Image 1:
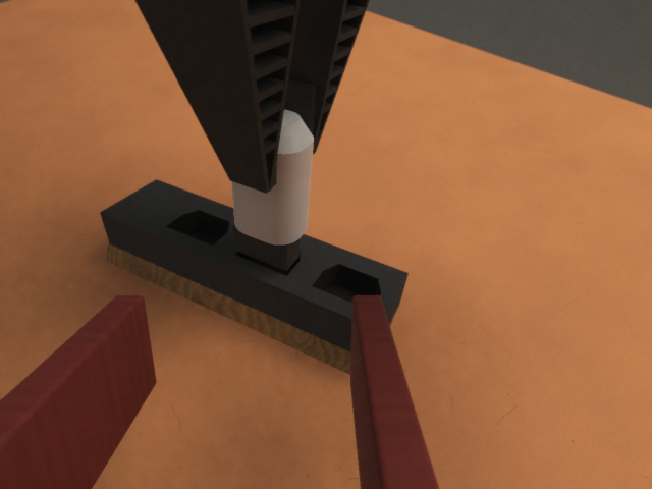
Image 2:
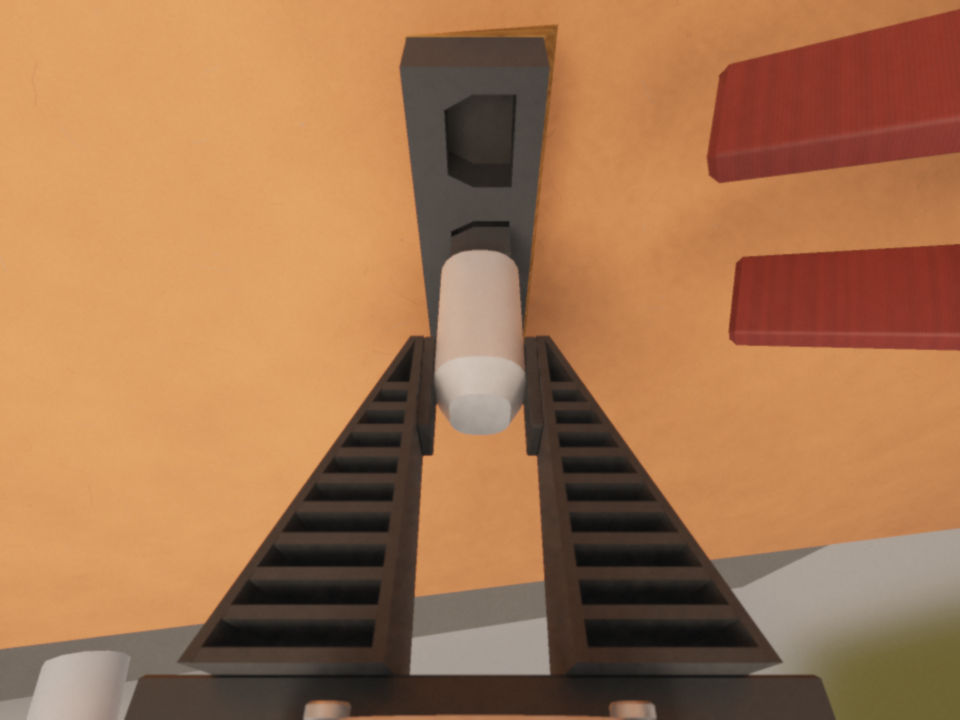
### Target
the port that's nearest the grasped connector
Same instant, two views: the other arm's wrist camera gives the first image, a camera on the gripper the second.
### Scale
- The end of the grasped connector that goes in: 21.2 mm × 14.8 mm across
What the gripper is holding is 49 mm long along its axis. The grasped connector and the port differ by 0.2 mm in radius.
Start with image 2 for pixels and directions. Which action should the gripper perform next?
It's lined up and straight, so slide it straight in.
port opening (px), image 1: (271, 253)
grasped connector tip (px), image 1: (271, 249)
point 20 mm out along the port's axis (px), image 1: (271, 207)
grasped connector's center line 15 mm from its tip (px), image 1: (271, 214)
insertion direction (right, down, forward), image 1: [-0.09, 0.77, 0.63]
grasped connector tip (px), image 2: (480, 259)
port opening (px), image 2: (479, 254)
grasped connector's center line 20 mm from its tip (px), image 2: (480, 312)
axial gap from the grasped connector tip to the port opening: 2 mm
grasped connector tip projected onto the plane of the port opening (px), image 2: (479, 254)
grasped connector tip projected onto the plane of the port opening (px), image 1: (271, 252)
